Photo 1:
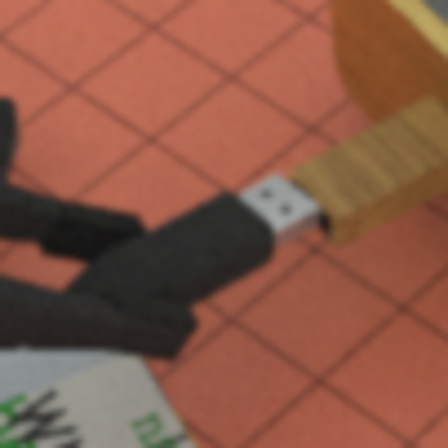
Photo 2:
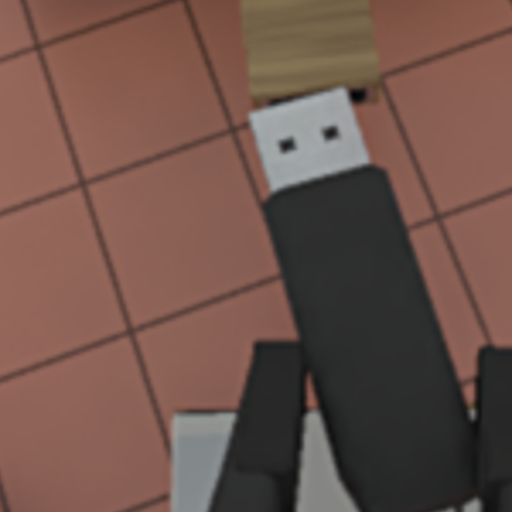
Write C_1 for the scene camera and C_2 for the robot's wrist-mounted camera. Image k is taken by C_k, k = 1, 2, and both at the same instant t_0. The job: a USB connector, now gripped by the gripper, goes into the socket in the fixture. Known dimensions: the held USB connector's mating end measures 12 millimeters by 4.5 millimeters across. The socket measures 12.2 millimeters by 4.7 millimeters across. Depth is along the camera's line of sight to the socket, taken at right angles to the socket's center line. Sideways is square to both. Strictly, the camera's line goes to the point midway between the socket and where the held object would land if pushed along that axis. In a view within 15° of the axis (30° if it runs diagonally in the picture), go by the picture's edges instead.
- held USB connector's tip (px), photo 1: [298, 198]
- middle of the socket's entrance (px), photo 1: [312, 210]
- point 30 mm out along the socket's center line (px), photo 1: [171, 285]
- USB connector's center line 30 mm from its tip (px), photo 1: [172, 267]
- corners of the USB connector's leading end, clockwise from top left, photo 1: [277, 172], [321, 206], [319, 225], [275, 191]
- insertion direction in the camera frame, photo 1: [0.80, -0.35, 0.49]
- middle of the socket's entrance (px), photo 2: [317, 100]
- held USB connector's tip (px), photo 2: [298, 108]
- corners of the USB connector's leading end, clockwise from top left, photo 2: [247, 112], [344, 85], [347, 104], [252, 130]
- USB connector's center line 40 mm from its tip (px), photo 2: [396, 420]
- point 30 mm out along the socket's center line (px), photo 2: [351, 343]
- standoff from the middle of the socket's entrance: 1.3 mm
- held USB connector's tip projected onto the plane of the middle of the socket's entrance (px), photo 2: [296, 98]
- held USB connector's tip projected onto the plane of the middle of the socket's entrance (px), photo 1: [304, 195]
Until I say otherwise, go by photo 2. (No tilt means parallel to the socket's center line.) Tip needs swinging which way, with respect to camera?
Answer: Toward the camera.
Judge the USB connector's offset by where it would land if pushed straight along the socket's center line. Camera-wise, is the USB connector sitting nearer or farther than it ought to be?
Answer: nearer
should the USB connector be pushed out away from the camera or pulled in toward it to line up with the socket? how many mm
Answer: pushed out away from the camera, 1.8 mm
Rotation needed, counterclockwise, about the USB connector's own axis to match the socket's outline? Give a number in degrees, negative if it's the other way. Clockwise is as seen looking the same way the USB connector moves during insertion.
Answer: 0.0
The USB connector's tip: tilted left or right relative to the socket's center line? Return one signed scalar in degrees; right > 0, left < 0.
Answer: -8.6
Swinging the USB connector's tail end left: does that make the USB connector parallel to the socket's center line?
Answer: yes
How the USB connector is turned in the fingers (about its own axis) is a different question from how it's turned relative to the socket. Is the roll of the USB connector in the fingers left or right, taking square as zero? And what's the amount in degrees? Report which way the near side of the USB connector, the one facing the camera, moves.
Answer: left, 2.0°
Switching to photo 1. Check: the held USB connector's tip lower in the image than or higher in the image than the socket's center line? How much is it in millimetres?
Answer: higher, 3.1 mm
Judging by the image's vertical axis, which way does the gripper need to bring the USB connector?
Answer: Down
